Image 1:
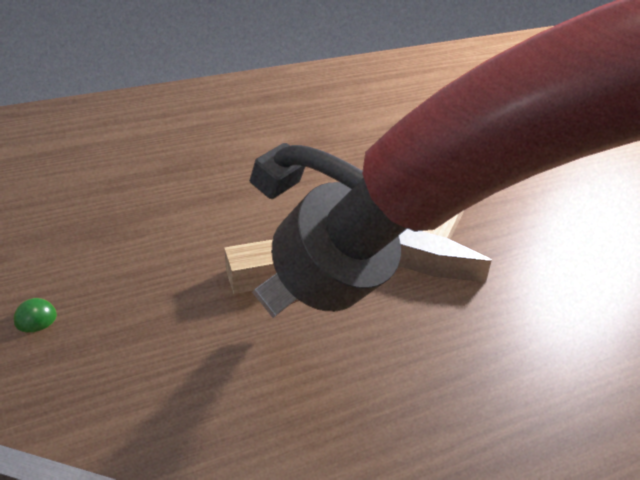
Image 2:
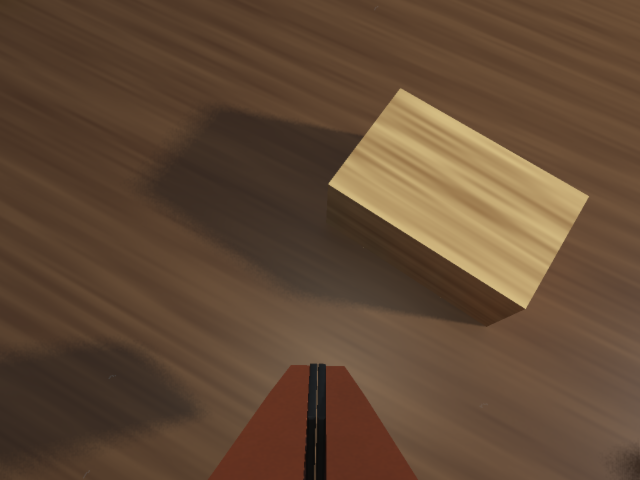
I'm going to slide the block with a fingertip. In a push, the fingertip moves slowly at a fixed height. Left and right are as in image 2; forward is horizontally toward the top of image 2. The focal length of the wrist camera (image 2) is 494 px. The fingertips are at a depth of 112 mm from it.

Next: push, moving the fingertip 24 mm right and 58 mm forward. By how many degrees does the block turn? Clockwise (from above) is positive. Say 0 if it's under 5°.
41

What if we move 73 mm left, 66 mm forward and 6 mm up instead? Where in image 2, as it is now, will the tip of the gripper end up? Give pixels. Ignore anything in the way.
(30, 128)
